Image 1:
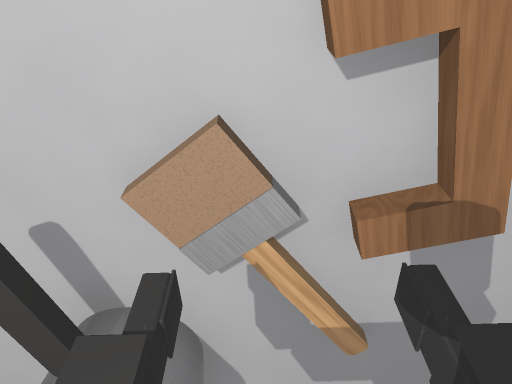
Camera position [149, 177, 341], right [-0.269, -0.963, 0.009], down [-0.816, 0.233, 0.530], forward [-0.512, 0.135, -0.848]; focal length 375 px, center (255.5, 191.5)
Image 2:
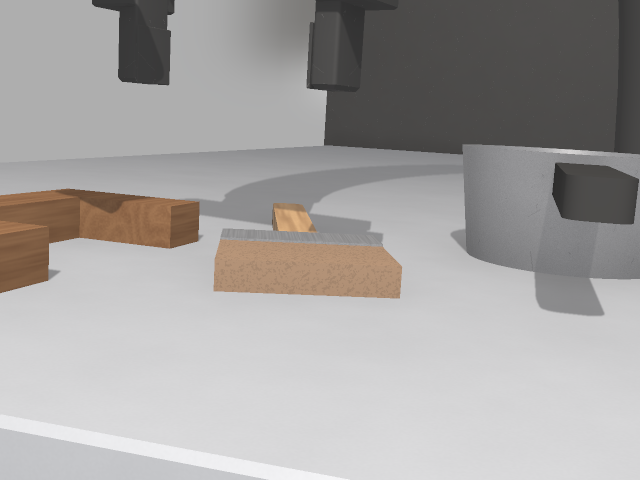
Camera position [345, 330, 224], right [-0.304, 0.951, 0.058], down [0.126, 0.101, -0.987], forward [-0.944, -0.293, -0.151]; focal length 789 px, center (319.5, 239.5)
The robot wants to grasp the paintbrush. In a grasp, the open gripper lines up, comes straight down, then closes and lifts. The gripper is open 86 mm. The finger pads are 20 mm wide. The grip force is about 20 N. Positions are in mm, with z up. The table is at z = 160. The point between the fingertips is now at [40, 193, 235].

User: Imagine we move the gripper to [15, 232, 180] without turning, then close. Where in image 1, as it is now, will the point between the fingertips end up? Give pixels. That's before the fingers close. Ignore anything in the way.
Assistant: [222, 257]

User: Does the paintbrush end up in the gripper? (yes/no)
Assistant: no
